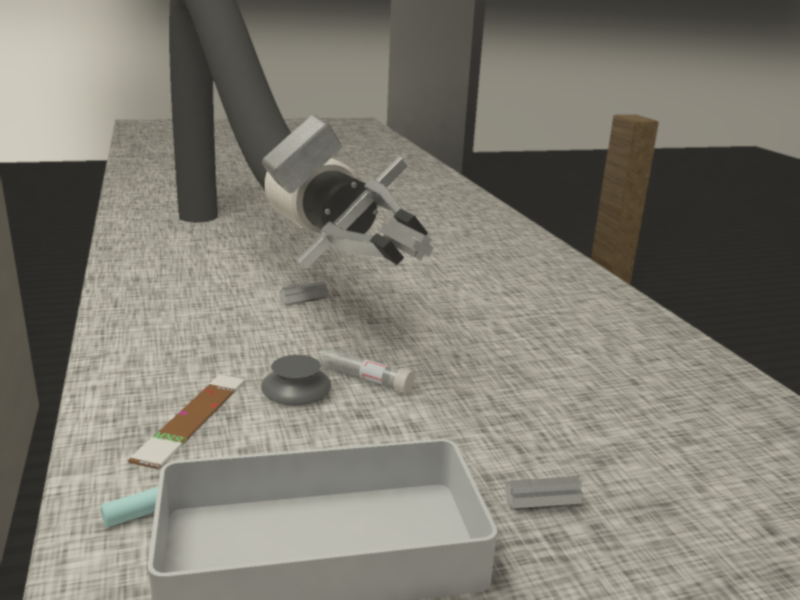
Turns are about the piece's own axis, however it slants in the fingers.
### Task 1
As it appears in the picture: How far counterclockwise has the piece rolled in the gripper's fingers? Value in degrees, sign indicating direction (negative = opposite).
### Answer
21.9
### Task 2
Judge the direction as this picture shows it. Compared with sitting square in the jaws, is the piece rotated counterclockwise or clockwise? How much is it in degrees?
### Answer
21.9° counterclockwise
